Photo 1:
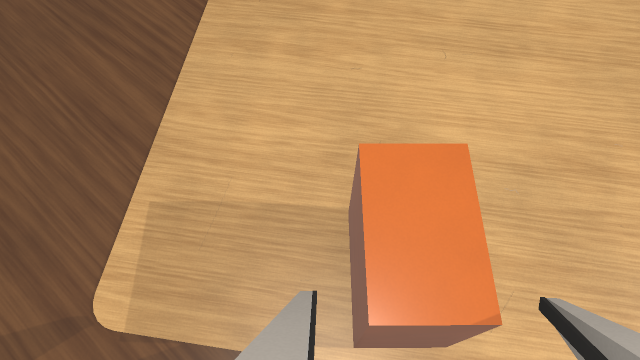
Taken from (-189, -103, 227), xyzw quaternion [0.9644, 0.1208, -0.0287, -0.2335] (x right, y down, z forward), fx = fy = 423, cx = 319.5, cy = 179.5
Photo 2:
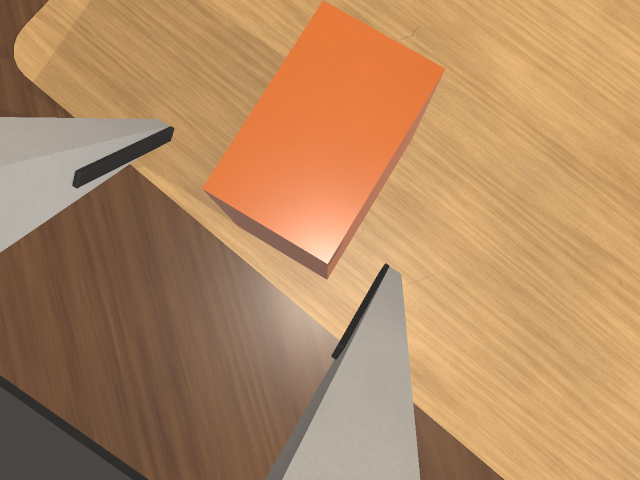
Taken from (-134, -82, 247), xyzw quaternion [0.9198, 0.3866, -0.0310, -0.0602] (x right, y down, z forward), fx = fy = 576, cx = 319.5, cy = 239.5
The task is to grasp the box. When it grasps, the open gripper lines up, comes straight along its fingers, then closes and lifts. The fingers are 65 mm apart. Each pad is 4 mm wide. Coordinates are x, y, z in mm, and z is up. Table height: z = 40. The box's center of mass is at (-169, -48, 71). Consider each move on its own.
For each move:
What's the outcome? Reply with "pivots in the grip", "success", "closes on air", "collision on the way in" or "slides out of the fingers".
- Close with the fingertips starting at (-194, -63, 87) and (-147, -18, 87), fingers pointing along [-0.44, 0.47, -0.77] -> success
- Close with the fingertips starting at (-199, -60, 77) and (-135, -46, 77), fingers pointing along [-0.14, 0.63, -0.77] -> success
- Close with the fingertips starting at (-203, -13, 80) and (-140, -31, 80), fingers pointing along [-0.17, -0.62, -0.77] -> slides out of the fingers
